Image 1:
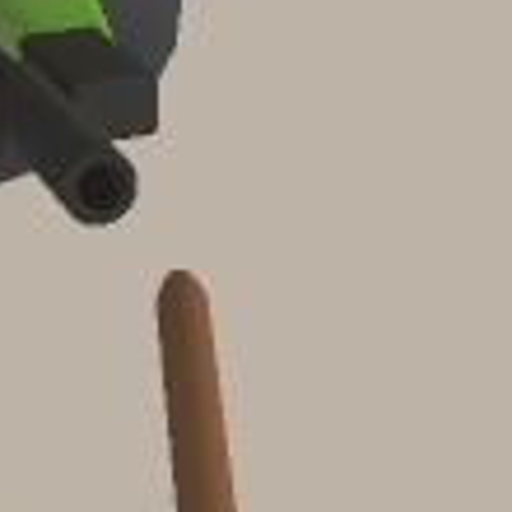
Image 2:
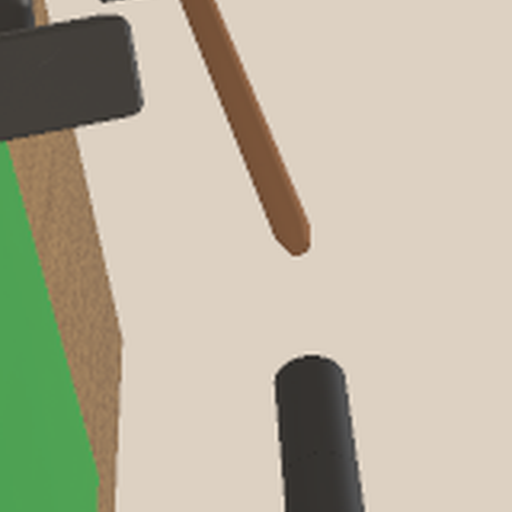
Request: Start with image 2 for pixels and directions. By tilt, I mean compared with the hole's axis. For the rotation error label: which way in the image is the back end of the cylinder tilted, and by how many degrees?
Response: Left, 13°
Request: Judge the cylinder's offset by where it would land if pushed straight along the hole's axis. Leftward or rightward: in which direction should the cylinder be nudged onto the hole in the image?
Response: Leftward
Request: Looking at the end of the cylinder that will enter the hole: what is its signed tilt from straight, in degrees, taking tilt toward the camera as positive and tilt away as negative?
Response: -17°
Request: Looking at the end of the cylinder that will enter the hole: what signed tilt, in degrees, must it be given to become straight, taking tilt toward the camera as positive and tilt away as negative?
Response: 17°
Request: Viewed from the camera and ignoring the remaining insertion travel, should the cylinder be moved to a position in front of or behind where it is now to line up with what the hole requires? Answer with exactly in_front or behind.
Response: behind
